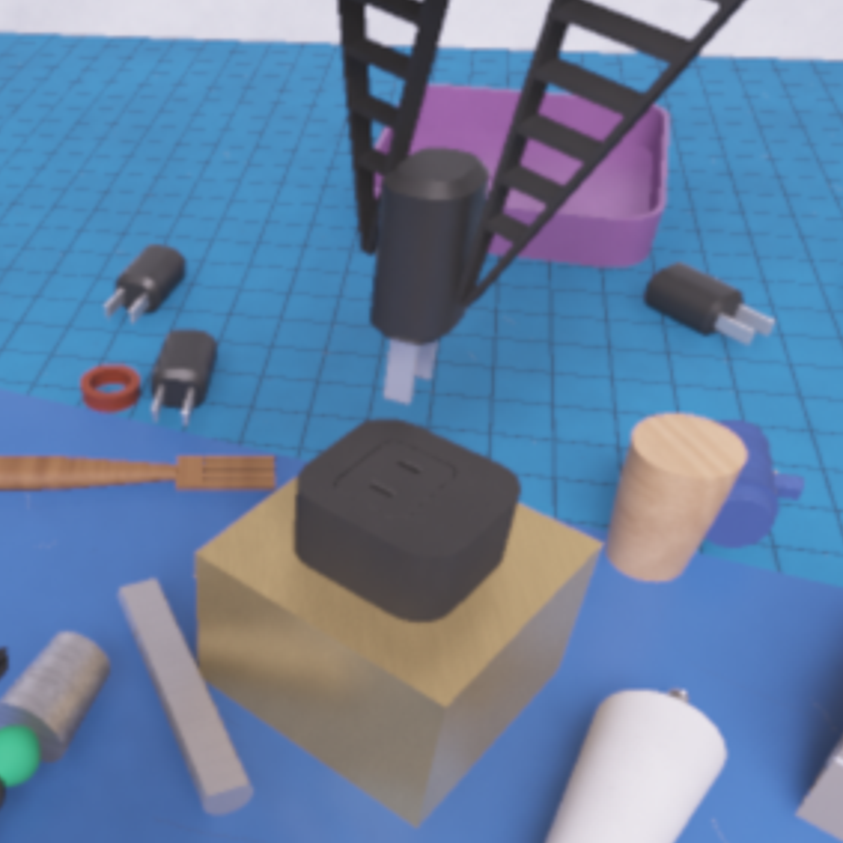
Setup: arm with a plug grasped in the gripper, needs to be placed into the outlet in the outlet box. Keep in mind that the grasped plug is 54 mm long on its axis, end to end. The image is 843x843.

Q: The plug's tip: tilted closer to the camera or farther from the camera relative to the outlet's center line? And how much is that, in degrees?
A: 2° closer

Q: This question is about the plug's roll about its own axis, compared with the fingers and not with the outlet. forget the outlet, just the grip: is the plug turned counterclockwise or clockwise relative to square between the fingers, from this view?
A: counterclockwise

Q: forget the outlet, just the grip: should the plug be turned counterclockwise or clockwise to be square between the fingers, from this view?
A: clockwise

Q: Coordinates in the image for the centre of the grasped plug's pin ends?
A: (407,387)

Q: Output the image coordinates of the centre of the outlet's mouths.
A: (395,477)

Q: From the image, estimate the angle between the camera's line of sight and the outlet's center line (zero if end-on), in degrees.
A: 52

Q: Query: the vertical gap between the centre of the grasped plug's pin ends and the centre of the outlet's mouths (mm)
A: 29.1

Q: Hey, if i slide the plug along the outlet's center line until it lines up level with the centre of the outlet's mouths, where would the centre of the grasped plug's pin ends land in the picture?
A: (394,481)

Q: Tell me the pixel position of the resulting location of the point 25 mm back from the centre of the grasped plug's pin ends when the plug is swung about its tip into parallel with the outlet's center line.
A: (421,294)
